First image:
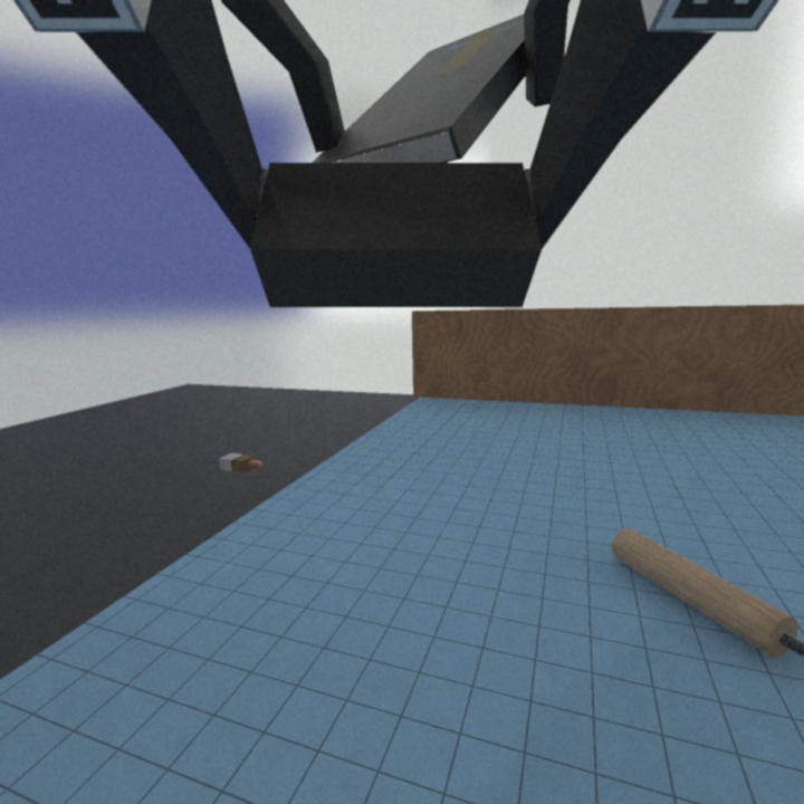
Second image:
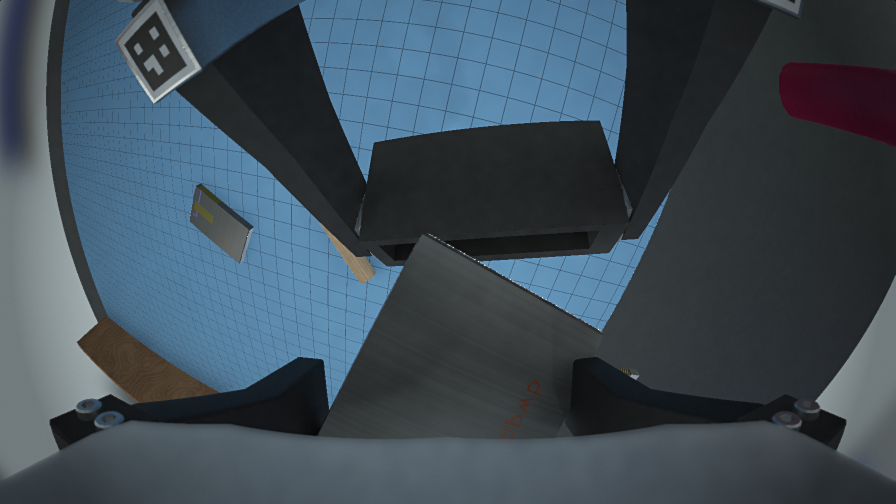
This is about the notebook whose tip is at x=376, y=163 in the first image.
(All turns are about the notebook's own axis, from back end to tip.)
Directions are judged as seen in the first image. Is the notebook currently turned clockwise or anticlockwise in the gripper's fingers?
Anticlockwise
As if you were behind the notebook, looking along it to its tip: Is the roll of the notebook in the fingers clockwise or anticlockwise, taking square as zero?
Clockwise
